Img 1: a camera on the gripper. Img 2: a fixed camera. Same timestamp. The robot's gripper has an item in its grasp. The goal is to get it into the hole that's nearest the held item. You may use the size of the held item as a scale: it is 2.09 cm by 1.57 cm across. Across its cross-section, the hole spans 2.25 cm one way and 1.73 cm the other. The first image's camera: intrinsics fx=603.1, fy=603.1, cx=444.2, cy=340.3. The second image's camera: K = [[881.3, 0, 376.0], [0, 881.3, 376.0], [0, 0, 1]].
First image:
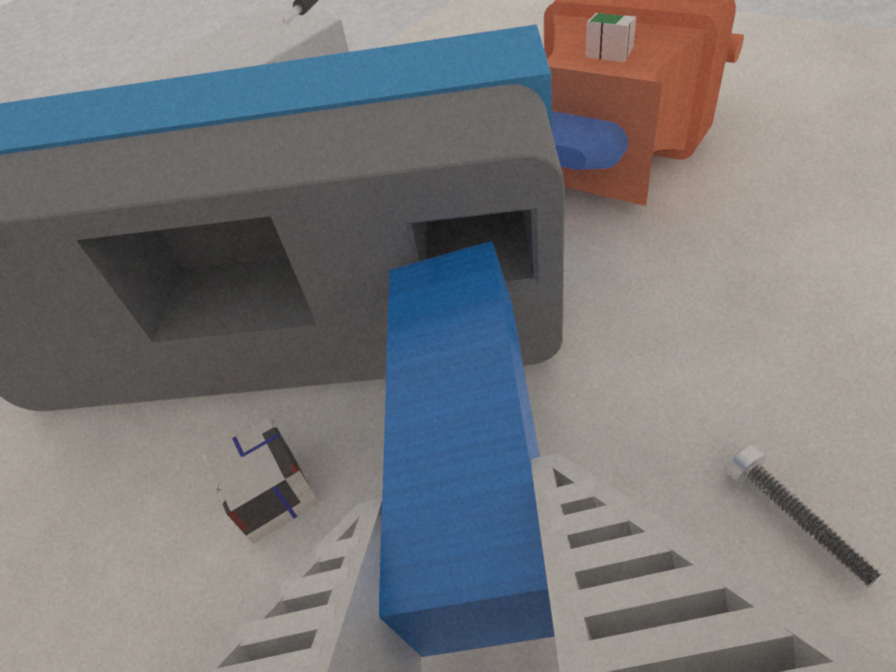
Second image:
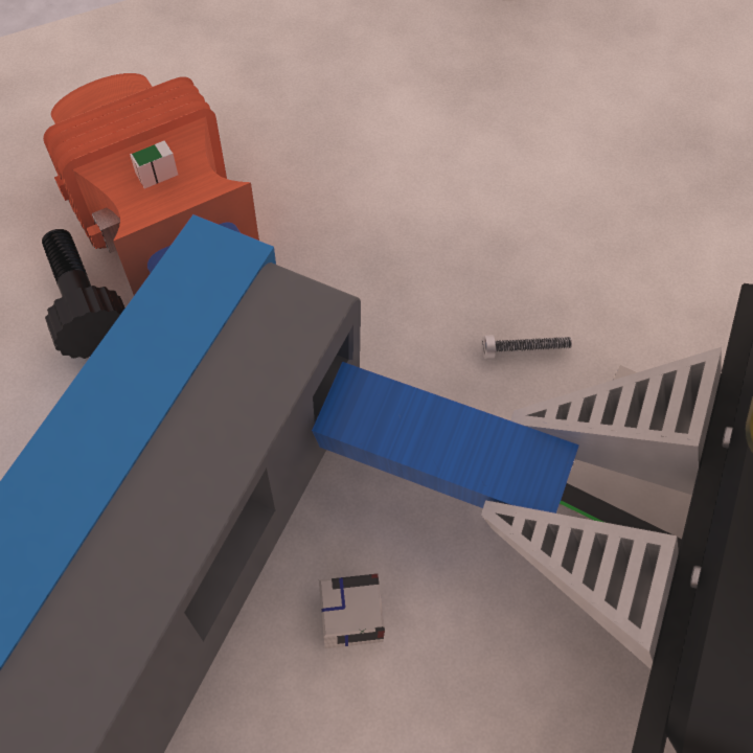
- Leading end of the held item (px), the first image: (451, 285)
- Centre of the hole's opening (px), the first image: (475, 255)
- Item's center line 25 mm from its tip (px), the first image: (459, 378)
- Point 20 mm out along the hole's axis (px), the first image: (480, 329)
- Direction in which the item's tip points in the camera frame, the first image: [-0.04, -0.71, 0.70]
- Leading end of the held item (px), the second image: (331, 405)
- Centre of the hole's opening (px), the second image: (334, 377)
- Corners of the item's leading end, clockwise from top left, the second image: (342, 361), (348, 381), (319, 447), (311, 430)
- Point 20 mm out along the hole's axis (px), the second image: (400, 405)
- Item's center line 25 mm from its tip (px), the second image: (415, 435)
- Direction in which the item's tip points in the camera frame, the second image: [-0.92, -0.33, 0.20]
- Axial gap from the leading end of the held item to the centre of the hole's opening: 1.6 mm
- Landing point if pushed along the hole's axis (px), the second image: (325, 402)
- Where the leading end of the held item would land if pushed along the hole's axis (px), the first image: (451, 279)

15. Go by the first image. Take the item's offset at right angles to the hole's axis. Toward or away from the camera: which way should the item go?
Toward the camera

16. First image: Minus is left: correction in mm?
5.0 mm

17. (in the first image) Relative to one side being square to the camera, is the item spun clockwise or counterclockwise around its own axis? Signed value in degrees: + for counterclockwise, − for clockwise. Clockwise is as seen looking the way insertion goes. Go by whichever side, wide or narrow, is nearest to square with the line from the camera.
13

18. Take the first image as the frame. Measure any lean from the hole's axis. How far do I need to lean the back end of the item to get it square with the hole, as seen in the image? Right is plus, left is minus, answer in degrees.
-2°

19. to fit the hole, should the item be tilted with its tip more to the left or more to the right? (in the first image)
right

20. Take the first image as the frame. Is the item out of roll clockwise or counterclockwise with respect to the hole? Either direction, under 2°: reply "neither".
Counterclockwise

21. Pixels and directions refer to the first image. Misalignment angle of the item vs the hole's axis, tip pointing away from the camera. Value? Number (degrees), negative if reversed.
3
